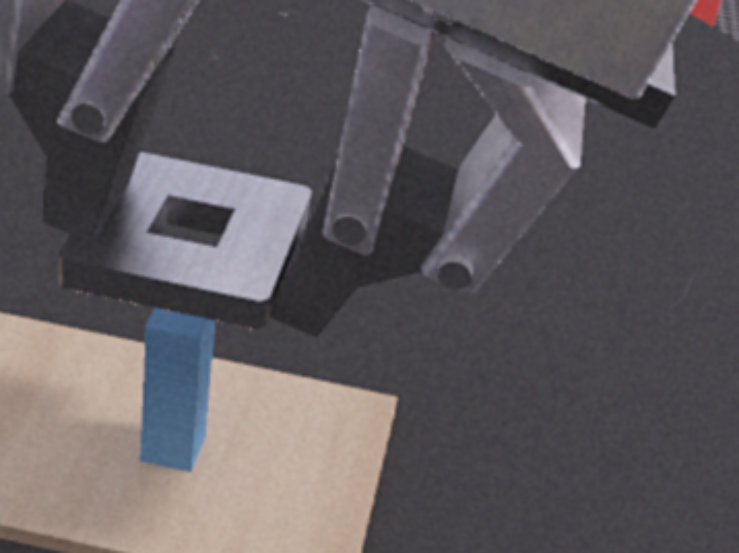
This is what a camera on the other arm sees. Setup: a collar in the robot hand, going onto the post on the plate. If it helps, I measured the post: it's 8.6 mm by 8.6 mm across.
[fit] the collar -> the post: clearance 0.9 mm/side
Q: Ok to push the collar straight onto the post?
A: Yes. It's lined up and straight, so guide it straight on.

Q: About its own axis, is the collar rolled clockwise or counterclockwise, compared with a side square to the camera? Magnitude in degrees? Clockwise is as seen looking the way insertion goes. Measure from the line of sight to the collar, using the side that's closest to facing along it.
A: 14° clockwise

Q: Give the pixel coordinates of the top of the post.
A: (181, 315)

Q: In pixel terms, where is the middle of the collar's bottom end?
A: (189, 250)

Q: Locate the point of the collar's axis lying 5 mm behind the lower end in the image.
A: (191, 222)

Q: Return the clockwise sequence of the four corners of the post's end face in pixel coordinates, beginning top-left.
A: (162, 292), (216, 304), (201, 338), (145, 326)

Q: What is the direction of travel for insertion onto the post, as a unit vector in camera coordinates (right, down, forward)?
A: [-0.13, 0.82, 0.55]

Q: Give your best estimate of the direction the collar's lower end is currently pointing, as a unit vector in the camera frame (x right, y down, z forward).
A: [-0.14, 0.82, 0.55]

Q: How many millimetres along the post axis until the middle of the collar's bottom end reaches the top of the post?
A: 12.5 mm

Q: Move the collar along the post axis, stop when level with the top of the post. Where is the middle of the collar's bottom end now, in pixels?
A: (185, 316)
